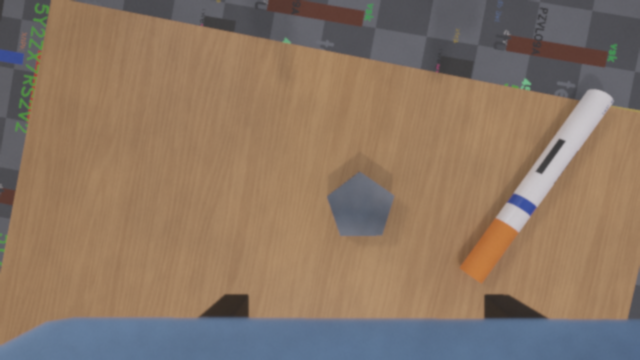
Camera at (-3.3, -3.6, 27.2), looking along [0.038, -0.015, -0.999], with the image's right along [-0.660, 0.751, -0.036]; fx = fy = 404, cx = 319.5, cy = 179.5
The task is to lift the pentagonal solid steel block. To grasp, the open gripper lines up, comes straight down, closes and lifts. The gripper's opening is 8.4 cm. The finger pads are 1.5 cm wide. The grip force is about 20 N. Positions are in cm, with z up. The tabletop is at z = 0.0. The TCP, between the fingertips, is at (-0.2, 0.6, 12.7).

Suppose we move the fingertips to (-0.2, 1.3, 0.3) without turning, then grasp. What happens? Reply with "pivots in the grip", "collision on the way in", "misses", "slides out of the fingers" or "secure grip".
misses

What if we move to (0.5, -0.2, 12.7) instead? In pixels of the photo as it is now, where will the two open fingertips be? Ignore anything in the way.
(220, 311) and (453, 312)

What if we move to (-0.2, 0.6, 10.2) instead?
(261, 293) and (461, 293)

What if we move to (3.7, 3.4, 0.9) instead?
(280, 322) and (408, 322)
